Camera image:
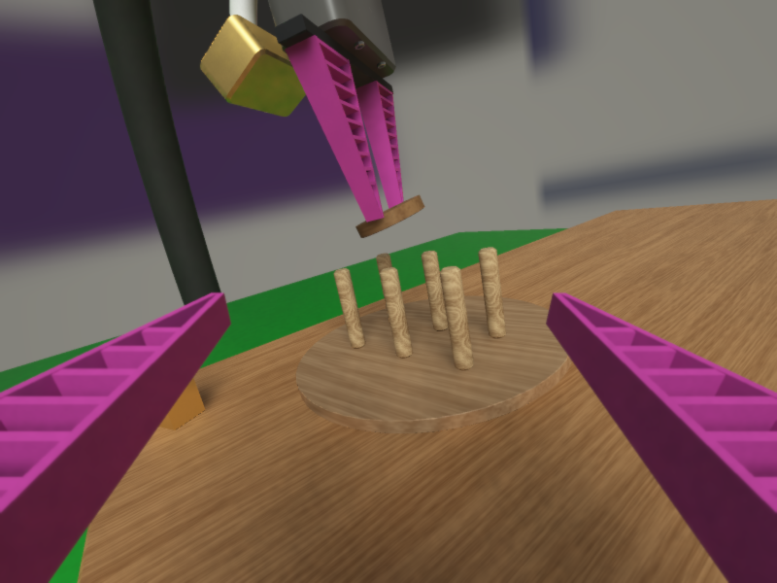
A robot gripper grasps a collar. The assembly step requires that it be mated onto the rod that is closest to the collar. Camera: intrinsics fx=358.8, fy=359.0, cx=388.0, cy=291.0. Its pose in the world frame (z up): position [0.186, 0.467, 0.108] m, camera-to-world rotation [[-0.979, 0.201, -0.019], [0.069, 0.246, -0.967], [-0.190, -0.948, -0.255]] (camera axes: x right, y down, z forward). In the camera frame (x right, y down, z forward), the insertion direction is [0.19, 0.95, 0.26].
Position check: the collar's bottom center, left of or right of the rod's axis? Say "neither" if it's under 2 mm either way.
Right

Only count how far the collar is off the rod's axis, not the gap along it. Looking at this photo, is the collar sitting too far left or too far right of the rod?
It's sitting too far right.

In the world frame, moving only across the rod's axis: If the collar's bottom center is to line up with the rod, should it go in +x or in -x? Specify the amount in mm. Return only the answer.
+x, 8 mm

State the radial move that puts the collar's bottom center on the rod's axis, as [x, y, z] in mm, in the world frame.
[7.7, -4.4, 0.0]

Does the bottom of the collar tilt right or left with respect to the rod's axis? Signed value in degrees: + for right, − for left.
15

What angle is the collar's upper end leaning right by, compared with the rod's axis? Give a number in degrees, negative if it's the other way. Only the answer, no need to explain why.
-15

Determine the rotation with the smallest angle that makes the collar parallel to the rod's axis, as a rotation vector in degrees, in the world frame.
[-1, -15, 0]

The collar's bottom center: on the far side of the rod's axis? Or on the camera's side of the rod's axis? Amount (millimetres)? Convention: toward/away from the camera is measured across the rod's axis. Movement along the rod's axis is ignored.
Hard to tell from this view: probably between 12 mm to the camera's side and 2 mm to the far side. I'd look again from closer, or from another side.

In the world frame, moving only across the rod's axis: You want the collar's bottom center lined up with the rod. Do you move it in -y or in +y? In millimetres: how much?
Hard to tell from this view: somewhere between 11 mm -y and 2 mm +y. I'd look again from closer, or from another side.
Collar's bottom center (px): [392, 222]
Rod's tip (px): [388, 269]
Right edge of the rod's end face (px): [394, 267]
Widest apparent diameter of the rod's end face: 13 px
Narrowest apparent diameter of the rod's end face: 2 px
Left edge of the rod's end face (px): [381, 270]
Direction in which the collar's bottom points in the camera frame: [0.44, 0.87, 0.23]
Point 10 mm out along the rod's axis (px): [384, 253]
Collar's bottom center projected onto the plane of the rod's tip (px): [401, 267]
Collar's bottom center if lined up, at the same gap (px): [379, 224]
